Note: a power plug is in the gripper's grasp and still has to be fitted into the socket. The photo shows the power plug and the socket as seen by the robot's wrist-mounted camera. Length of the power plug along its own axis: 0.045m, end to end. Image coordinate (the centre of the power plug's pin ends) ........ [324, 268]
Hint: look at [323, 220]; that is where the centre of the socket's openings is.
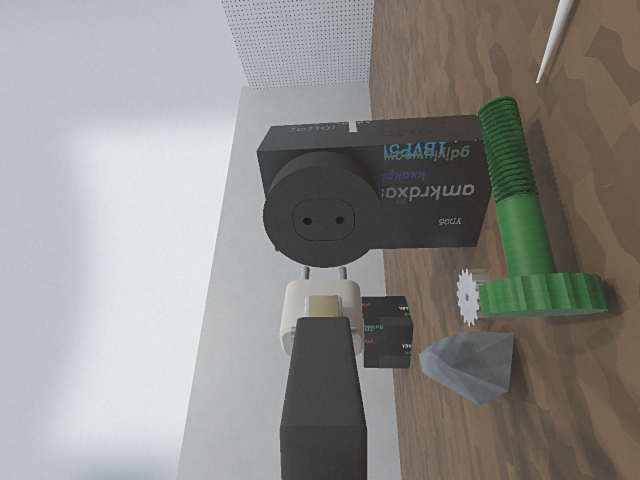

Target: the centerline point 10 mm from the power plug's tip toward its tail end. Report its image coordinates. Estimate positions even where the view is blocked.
[323, 282]
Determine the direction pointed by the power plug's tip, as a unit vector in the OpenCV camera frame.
[0.03, -0.63, 0.77]
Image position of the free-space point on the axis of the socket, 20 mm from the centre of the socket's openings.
[322, 240]
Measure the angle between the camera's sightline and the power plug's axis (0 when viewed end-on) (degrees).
44
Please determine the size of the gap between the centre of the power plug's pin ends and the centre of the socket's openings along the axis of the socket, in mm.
32
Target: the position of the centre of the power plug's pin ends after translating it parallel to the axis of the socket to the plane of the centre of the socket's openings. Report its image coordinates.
[326, 233]
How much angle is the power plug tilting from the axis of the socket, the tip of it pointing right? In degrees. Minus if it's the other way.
-1
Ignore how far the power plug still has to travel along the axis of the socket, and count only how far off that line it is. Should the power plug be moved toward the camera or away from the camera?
toward the camera
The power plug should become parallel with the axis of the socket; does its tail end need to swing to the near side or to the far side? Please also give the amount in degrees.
3° to the near side
